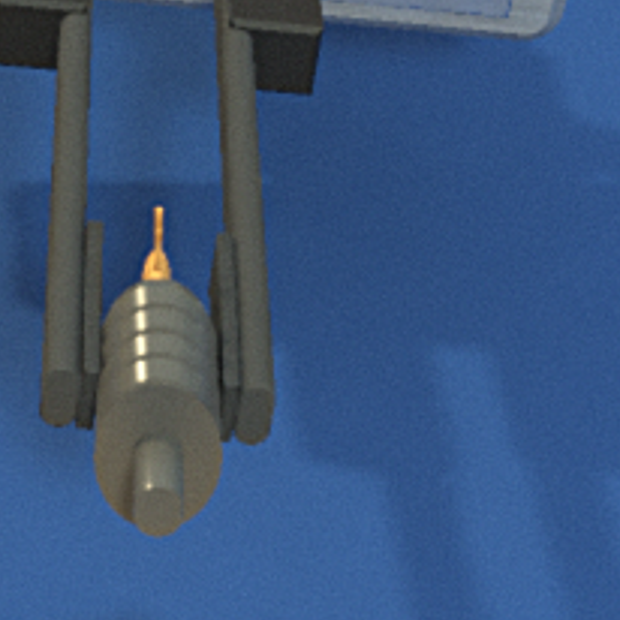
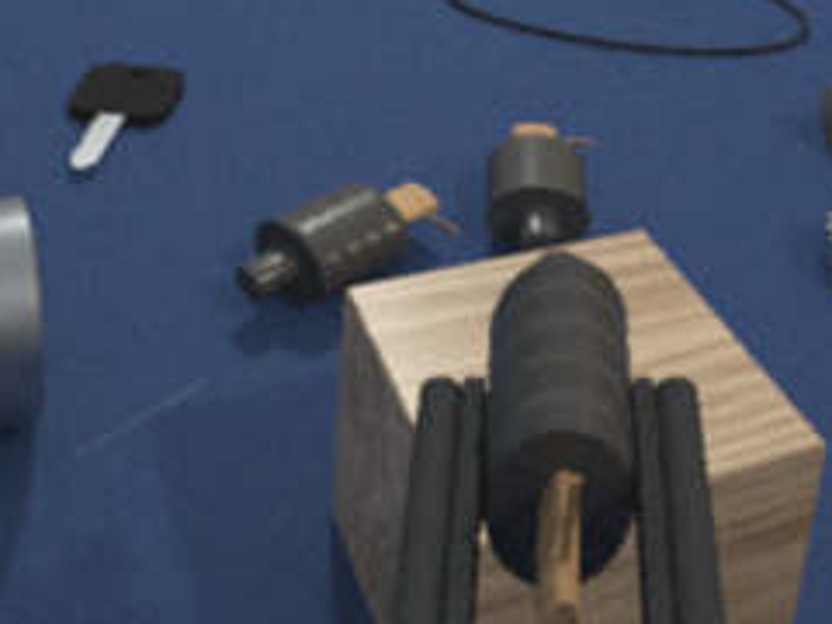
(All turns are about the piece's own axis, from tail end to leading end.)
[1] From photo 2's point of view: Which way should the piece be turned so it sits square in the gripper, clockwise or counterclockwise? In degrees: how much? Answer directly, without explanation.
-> Counterclockwise, 5.6°
